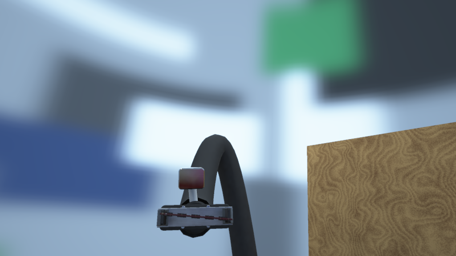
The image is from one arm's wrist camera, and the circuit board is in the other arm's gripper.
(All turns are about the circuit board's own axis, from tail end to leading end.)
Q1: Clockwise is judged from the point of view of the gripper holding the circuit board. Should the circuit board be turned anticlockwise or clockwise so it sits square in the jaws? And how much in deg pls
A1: clockwise, 5.8 deg
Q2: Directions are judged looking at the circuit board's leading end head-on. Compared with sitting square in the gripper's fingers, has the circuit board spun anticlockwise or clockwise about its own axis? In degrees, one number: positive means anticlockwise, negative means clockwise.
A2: -5.8
